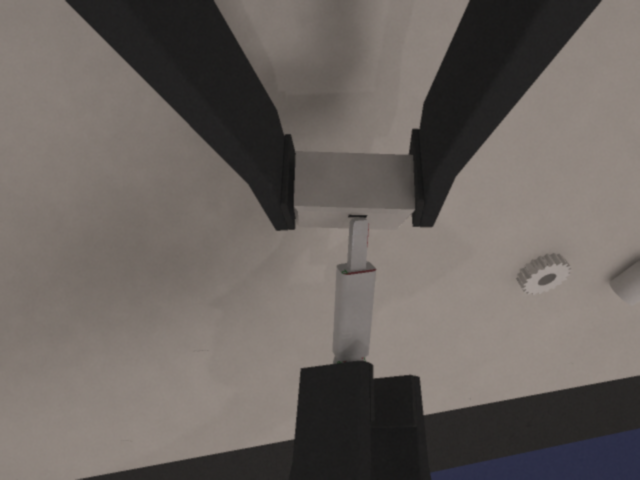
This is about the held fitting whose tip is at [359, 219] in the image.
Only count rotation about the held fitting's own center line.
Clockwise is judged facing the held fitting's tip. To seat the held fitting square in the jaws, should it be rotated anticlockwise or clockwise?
Anticlockwise
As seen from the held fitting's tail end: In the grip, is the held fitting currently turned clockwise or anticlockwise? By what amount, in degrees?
17.8° anticlockwise
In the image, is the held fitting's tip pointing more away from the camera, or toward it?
Toward
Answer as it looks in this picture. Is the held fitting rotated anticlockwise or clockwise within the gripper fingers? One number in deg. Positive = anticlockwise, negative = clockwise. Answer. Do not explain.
-17.8
